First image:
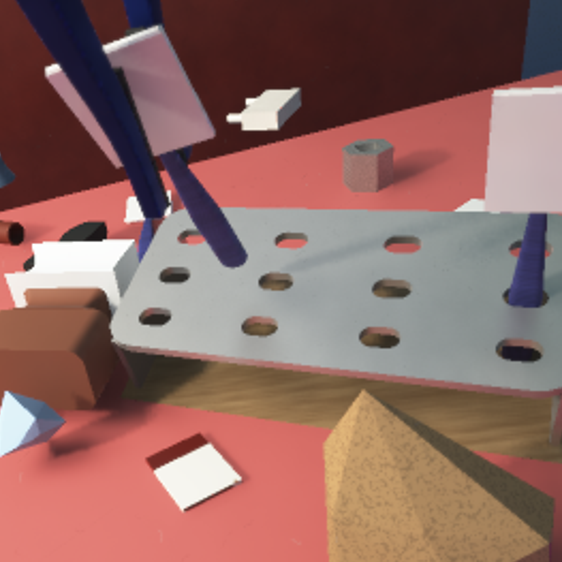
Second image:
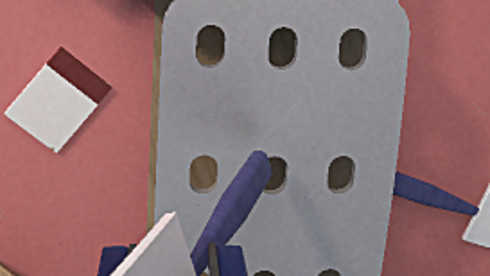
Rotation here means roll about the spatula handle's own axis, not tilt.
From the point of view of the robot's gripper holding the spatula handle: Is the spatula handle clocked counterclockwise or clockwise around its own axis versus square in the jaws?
Counterclockwise
